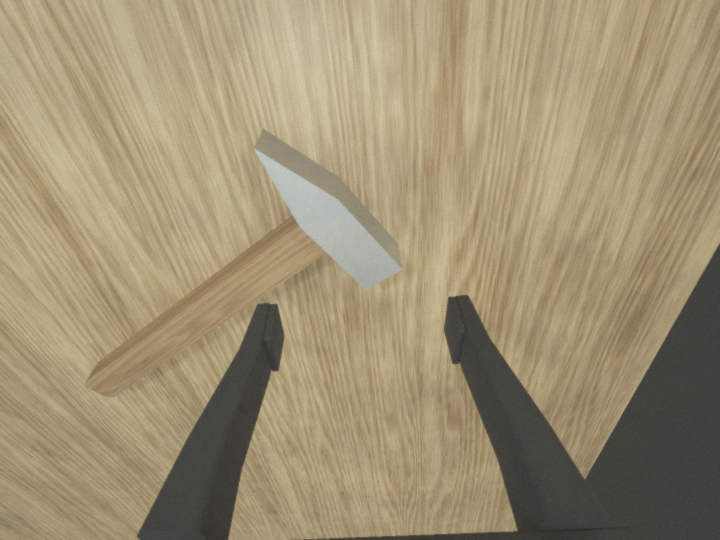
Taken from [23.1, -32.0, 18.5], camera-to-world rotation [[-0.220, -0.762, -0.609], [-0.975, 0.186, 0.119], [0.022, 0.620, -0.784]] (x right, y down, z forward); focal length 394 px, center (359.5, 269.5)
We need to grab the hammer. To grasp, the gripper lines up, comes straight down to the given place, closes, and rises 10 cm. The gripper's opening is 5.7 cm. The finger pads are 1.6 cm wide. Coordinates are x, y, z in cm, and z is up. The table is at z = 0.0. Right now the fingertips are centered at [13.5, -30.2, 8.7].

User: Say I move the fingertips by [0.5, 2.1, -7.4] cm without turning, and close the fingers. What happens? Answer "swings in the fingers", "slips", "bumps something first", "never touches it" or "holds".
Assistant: holds

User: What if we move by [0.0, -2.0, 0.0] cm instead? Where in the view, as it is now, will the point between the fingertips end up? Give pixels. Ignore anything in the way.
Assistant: [420, 306]

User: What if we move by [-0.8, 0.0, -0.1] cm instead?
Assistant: [368, 330]

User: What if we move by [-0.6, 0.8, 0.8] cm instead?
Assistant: [346, 349]

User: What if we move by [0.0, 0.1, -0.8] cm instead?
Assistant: [361, 300]

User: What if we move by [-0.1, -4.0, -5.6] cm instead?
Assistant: [446, 213]

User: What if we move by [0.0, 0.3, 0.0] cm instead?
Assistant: [354, 318]

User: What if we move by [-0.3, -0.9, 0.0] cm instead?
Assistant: [389, 317]
